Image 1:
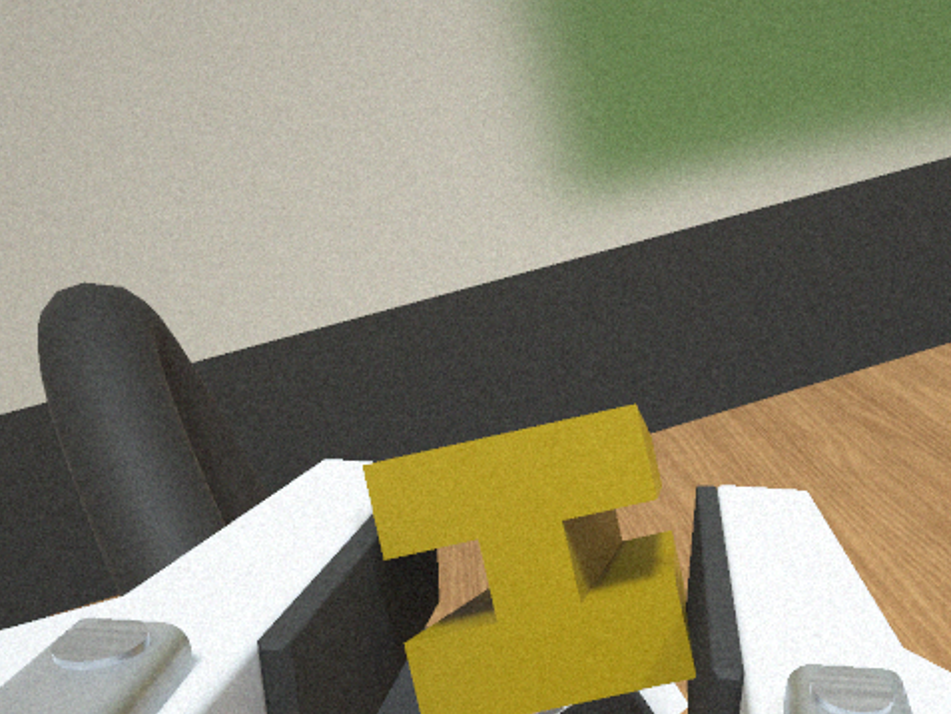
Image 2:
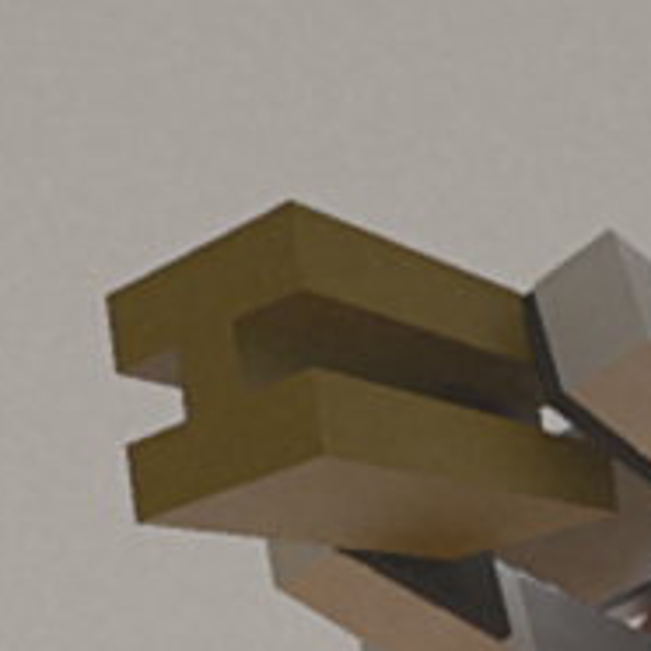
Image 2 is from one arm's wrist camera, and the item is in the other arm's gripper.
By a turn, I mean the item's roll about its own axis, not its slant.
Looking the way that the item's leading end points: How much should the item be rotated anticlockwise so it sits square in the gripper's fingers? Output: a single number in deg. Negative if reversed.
-16
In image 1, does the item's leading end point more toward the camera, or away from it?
Away
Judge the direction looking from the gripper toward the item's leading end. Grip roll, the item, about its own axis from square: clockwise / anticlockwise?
Anticlockwise
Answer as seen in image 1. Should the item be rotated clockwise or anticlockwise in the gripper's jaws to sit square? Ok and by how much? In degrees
Clockwise, 16°
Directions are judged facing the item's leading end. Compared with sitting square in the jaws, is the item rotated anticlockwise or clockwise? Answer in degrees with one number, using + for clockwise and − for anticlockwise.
16
